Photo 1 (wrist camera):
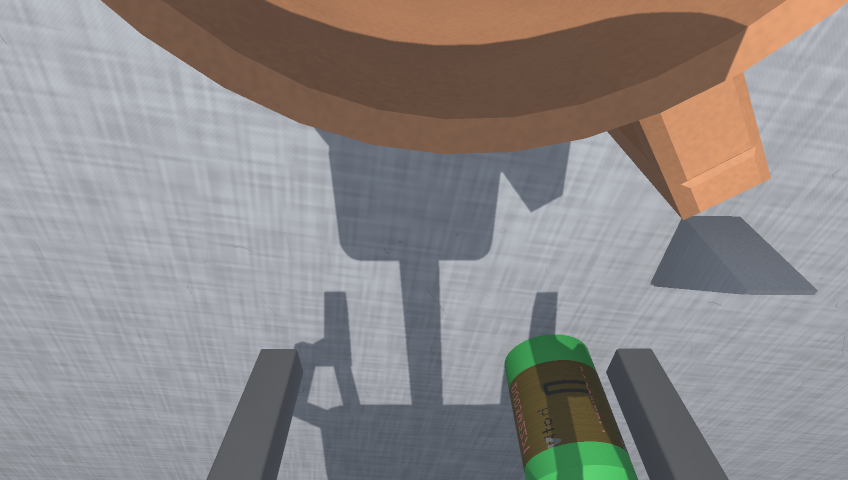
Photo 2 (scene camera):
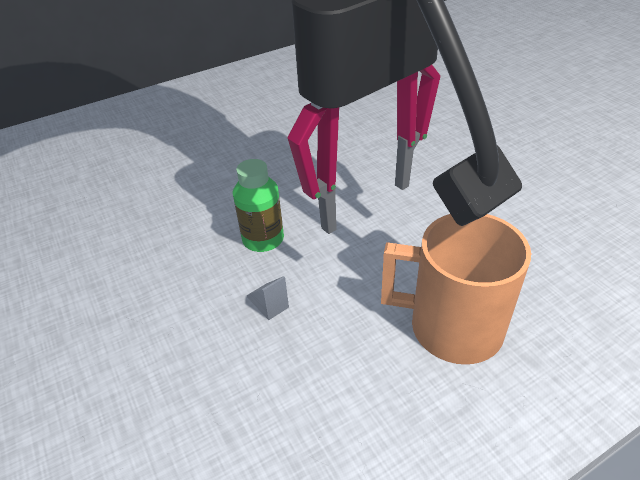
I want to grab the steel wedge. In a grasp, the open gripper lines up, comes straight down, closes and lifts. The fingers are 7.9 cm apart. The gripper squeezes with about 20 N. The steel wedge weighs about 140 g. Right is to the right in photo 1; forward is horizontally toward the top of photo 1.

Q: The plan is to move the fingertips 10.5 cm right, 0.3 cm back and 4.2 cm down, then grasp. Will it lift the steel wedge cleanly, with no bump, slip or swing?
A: Yes
